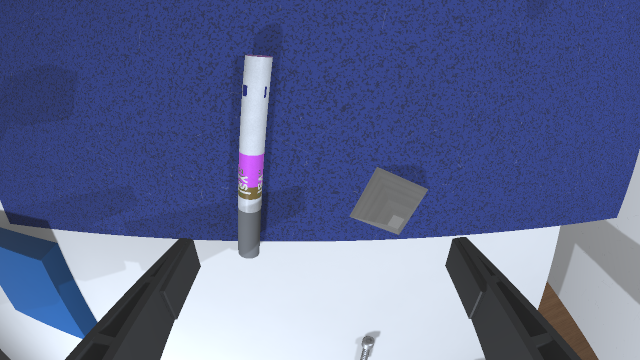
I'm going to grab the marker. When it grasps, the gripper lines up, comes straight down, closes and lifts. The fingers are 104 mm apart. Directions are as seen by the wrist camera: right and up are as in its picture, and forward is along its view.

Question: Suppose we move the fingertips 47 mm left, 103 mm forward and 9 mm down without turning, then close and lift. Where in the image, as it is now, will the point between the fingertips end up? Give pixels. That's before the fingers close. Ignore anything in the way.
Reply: (257, 232)

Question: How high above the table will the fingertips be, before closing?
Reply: 5 mm

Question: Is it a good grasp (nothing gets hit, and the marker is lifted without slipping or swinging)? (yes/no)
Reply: yes

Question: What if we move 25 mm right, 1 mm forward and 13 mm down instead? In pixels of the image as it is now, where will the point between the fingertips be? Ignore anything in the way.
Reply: (384, 284)

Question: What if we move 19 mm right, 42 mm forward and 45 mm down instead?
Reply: (355, 315)

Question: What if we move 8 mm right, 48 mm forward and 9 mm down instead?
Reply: (335, 250)

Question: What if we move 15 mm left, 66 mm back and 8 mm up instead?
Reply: (244, 298)

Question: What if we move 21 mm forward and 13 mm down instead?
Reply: (322, 272)

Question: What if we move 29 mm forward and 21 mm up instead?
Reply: (322, 199)

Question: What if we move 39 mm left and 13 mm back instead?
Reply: (216, 262)
